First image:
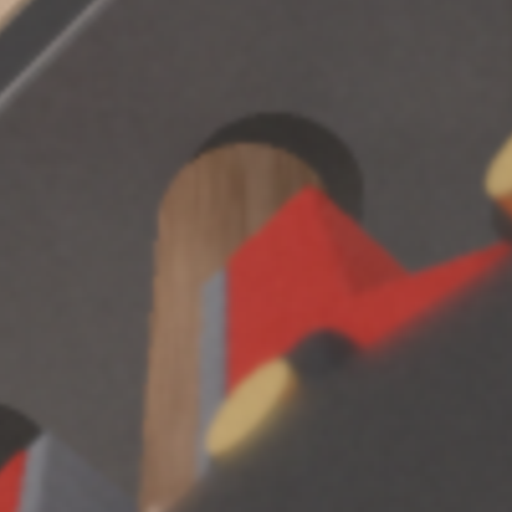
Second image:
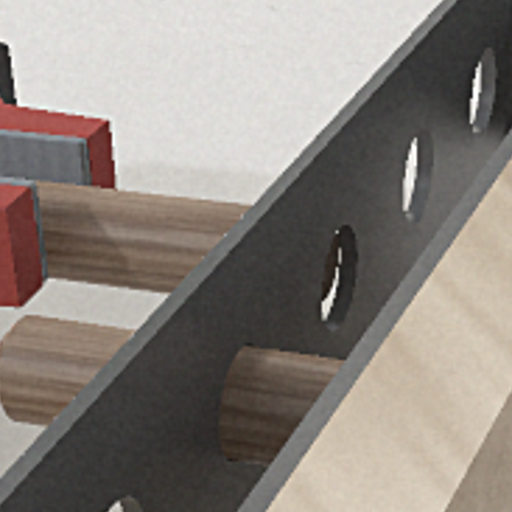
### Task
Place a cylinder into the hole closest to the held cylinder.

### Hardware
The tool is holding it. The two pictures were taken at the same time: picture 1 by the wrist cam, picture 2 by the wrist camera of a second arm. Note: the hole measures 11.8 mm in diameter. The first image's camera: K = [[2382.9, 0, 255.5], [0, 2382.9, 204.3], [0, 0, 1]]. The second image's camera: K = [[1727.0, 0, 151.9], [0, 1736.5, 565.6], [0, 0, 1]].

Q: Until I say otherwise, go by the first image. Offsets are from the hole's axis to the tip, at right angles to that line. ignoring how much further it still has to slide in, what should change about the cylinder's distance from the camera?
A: make it closer
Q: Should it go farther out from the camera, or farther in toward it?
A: Farther in toward the camera, 1.2 mm.
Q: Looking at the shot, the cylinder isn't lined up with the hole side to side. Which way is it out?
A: Left
